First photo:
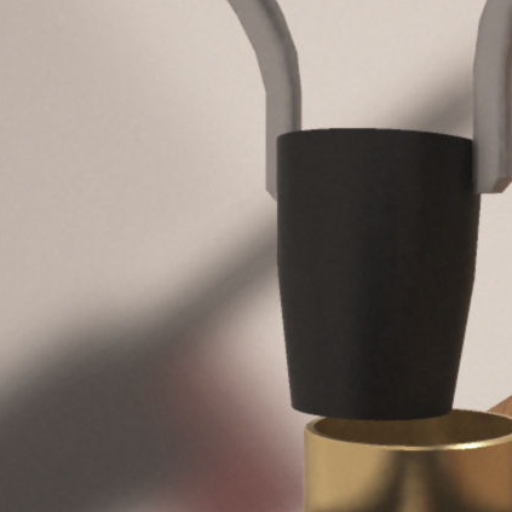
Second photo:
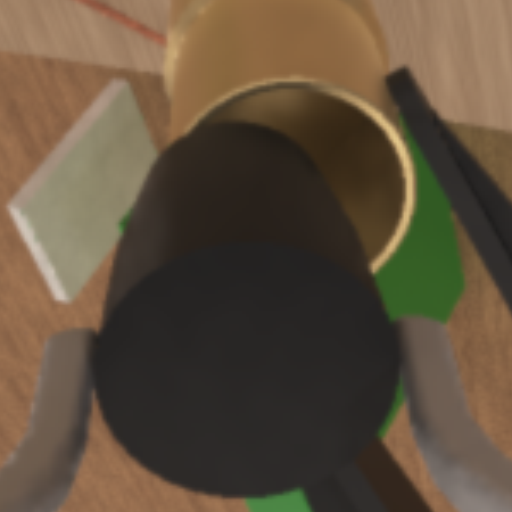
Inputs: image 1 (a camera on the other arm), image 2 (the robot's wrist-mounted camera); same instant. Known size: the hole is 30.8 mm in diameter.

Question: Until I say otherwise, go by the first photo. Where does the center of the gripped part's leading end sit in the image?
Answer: [372, 407]
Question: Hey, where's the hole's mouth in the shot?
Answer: [416, 424]
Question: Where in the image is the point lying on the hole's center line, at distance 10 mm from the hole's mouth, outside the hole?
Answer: [416, 357]
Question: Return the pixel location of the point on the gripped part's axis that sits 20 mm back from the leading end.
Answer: [376, 277]
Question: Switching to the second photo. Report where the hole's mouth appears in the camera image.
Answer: [291, 196]
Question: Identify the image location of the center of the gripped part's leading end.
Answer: [233, 207]
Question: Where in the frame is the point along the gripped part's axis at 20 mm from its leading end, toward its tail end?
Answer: [239, 282]
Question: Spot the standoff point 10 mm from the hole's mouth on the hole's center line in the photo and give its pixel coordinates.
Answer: [295, 232]
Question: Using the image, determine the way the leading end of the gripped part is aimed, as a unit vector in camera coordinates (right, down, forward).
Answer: [-0.04, -0.45, 0.89]
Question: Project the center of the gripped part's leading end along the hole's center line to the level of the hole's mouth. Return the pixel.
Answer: [233, 200]
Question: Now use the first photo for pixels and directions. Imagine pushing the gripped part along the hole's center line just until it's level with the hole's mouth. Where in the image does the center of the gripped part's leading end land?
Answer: [372, 420]
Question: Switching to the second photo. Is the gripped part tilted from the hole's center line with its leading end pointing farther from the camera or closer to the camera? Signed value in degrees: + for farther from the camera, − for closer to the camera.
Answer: 1
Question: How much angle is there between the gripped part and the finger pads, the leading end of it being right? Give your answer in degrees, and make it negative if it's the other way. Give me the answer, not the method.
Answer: -1
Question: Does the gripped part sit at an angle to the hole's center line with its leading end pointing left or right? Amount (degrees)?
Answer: 1° left
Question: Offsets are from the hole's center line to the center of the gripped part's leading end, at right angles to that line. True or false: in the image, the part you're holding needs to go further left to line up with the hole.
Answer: False
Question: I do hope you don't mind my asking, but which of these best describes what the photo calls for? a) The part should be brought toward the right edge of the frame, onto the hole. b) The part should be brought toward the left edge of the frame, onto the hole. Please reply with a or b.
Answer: a
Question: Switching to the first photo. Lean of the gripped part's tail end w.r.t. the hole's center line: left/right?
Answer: right
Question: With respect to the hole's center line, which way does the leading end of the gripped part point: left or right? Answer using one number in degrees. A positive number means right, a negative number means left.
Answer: -2
